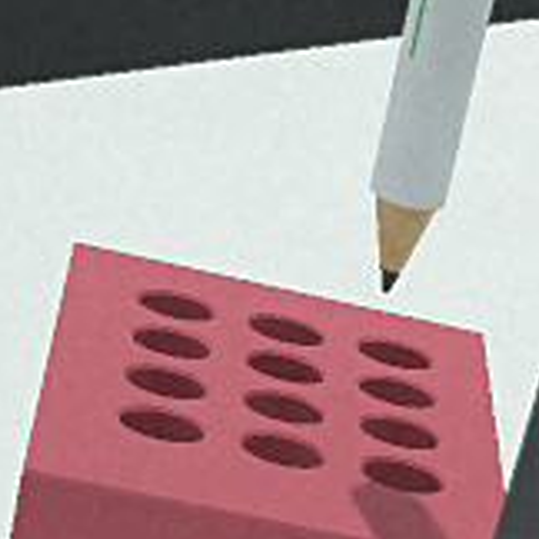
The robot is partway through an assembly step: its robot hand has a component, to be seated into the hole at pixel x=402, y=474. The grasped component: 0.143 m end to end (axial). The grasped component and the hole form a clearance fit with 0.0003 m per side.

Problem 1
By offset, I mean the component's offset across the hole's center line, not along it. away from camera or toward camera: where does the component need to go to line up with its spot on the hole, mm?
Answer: toward camera, 4.8 mm

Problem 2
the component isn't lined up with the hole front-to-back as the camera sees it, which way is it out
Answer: back, away from the camera

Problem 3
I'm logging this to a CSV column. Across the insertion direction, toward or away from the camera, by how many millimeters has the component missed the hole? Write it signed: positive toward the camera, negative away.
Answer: -4.8

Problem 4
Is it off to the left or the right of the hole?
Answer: left
